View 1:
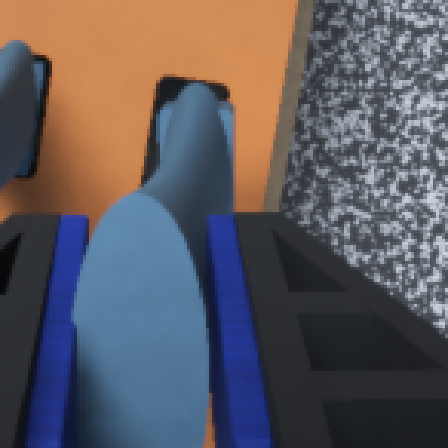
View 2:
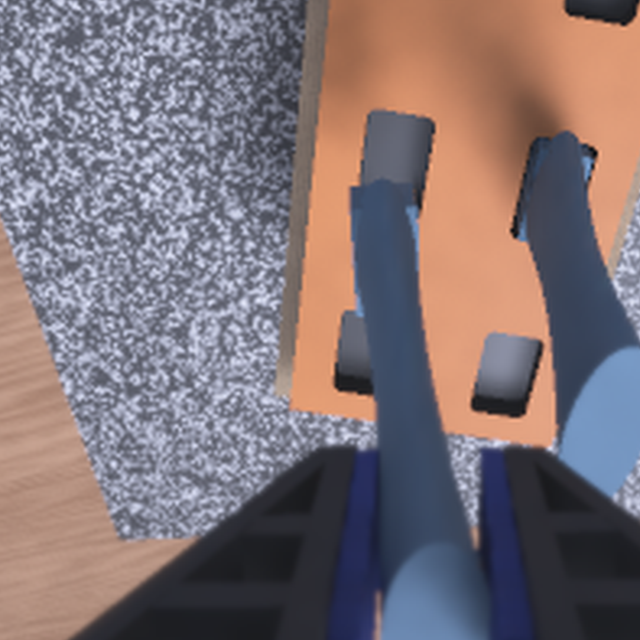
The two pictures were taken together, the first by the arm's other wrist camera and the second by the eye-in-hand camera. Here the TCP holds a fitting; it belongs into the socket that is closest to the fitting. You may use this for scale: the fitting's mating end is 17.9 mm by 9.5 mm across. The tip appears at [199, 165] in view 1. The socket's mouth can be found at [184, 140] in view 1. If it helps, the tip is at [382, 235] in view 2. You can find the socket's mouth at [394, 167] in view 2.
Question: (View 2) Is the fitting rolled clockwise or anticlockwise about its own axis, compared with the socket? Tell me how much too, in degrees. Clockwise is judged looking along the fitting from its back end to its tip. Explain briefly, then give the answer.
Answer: Across its tip, its midline runs from [352, 236] to [411, 233]
Matched to the socket, that would run from [353, 232] to [411, 237]
So it's rolled about 10° anticlockwise
=> anticlockwise, 10°
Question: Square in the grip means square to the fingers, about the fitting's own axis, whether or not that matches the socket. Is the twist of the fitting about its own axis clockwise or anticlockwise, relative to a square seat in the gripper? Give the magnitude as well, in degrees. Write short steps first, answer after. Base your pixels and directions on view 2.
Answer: Across its tip, its midline runs from [352, 236] to [411, 233]
Square in the fingers, that would run from [352, 236] to [411, 233]
So it's rolled about 0°
=> 0°
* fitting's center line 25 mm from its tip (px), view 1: [187, 207]
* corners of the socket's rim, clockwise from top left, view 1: [158, 73], [231, 84], [211, 207], [138, 196]
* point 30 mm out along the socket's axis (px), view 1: [202, 182]
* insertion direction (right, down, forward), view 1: [-0.05, -0.07, 1.00]
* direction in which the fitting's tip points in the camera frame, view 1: [0.10, -0.05, 0.99]
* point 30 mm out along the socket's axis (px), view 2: [380, 244]
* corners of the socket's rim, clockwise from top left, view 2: [368, 107], [437, 118], [419, 223], [354, 213]
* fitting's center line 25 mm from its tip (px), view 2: [394, 325]
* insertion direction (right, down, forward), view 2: [0.03, -0.50, 0.86]
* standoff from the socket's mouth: 24.5 mm
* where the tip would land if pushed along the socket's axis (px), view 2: [393, 173]
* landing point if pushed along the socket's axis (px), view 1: [186, 133]
